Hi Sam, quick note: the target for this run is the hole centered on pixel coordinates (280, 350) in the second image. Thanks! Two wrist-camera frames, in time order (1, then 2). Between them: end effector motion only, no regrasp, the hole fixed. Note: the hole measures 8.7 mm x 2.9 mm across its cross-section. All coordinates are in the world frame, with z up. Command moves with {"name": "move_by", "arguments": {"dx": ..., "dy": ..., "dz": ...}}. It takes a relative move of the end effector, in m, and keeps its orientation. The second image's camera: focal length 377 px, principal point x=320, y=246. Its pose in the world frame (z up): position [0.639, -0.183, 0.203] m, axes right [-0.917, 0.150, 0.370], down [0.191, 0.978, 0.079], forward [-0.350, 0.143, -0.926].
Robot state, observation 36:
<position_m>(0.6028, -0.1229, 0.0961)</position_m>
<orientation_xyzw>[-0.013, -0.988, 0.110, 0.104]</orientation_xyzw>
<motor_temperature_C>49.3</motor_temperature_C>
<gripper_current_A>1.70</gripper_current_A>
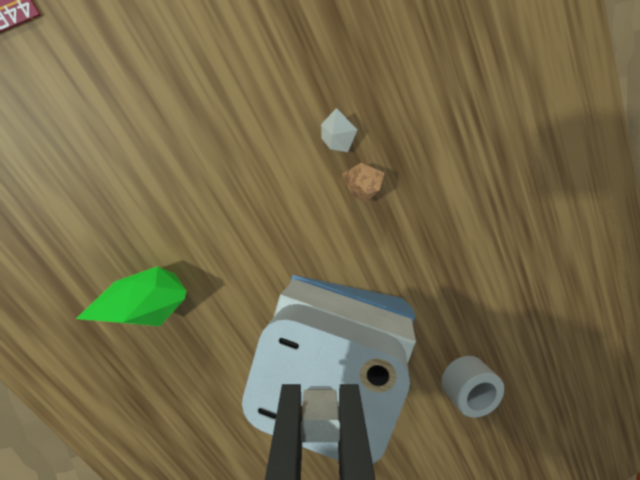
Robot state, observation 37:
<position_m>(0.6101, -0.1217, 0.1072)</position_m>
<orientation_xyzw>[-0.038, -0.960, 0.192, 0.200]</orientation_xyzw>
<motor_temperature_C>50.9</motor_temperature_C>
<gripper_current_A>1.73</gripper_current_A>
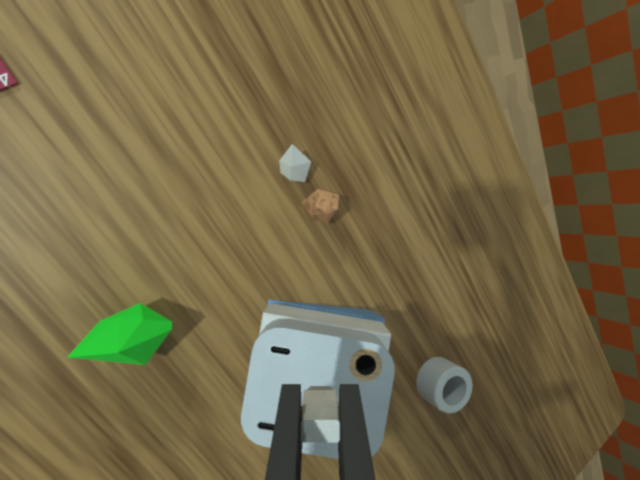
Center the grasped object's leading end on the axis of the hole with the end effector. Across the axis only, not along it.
{"name": "move_by", "arguments": {"dx": 0.0151, "dy": -0.0051, "dz": -0.0064}}
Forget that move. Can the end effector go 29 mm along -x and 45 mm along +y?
{"name": "move_by", "arguments": {"dx": -0.0290, "dy": 0.0450, "dz": 0.0000}}
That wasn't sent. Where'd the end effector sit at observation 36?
(0.6028, -0.1229, 0.0961)
